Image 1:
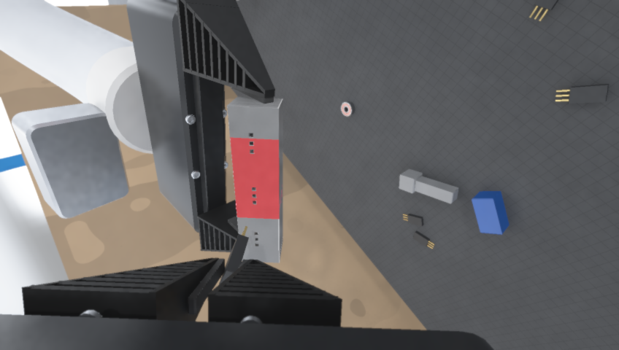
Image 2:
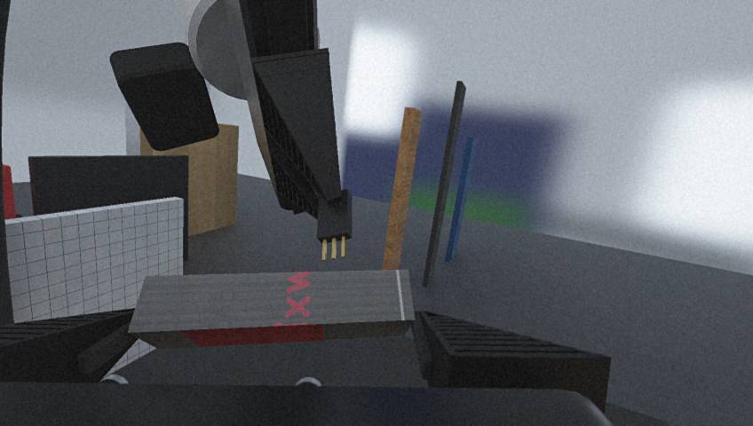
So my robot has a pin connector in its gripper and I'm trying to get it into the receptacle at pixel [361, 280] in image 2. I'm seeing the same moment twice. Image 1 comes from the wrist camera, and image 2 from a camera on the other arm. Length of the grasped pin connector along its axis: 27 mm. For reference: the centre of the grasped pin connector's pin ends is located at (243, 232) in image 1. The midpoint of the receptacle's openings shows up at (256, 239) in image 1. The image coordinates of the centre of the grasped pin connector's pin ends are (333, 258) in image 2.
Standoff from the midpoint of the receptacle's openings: 6 mm
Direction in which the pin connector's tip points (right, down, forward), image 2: [0.04, 0.83, -0.55]
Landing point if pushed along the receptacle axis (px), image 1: (246, 223)
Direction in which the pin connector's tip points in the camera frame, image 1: [0.02, -0.49, 0.87]
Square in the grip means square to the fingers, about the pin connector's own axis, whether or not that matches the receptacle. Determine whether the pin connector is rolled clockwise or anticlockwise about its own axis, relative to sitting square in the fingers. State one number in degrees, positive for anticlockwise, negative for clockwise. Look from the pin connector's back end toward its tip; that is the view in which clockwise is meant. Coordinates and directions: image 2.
-23
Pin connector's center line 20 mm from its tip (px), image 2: (335, 209)
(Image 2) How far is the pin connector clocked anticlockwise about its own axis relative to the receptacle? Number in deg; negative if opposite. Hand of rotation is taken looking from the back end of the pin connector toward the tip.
-23
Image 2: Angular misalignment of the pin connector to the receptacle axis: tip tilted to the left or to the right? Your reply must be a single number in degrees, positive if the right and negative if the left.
-2
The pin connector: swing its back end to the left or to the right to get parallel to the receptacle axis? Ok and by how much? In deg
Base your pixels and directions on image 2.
Left, 2°
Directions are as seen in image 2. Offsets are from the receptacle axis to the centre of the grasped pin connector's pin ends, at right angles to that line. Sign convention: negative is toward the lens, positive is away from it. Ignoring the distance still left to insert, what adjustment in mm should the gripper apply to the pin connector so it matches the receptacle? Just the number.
5
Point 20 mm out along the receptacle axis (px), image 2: (358, 230)
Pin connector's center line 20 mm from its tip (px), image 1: (232, 267)
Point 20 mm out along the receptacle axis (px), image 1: (247, 271)
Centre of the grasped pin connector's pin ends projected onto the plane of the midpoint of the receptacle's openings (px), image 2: (333, 276)
